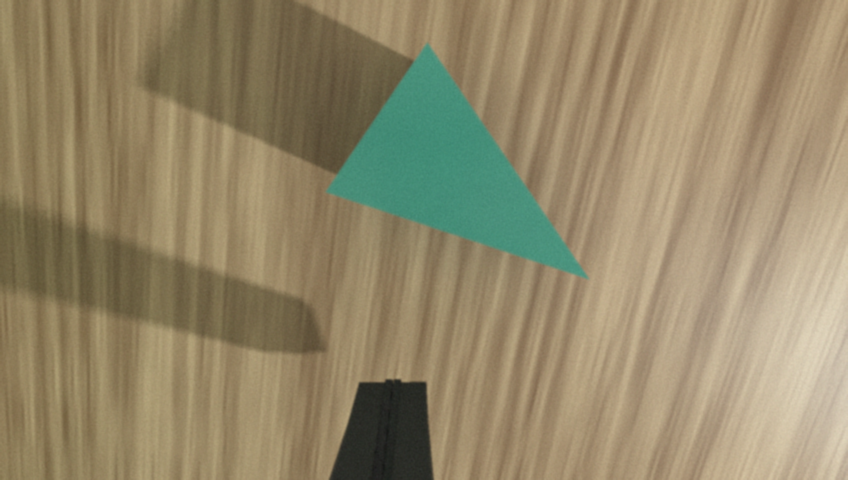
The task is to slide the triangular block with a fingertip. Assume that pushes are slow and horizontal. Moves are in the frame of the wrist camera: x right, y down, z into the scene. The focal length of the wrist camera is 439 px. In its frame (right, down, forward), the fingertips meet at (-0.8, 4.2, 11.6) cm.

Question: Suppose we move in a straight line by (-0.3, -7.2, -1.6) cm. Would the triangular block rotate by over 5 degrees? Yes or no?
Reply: Yes
